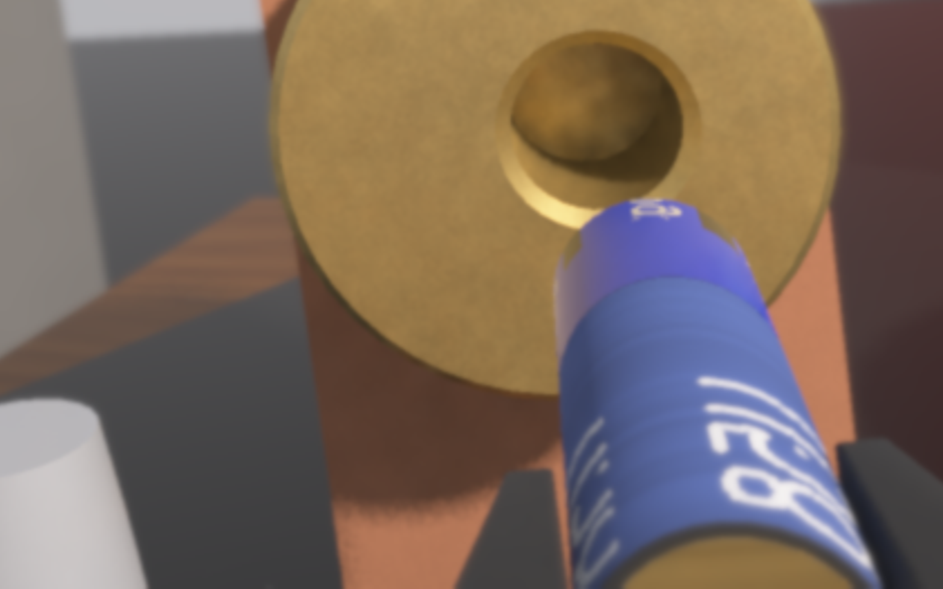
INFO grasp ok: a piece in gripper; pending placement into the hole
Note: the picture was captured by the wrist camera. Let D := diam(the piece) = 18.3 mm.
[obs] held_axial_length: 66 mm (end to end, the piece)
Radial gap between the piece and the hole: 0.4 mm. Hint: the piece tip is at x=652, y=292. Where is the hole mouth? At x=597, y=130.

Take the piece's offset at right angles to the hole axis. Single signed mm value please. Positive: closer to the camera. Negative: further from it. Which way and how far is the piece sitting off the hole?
-8.2
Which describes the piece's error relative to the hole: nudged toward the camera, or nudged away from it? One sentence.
It's nudged away from the camera.
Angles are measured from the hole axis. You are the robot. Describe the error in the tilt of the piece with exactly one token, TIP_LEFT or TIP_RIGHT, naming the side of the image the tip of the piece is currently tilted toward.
TIP_RIGHT
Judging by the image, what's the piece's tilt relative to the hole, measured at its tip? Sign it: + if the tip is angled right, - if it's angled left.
2°
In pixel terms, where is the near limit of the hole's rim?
x=570, y=50
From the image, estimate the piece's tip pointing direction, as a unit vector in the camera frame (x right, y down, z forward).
[0.14, -0.12, 0.98]
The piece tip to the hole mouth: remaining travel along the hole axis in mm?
Unclear from nearly end-on: probably 22 to 43 mm. A side view would help.
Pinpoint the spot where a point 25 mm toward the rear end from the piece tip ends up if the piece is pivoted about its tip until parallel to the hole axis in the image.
x=688, y=398
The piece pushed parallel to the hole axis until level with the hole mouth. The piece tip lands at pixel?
x=620, y=199
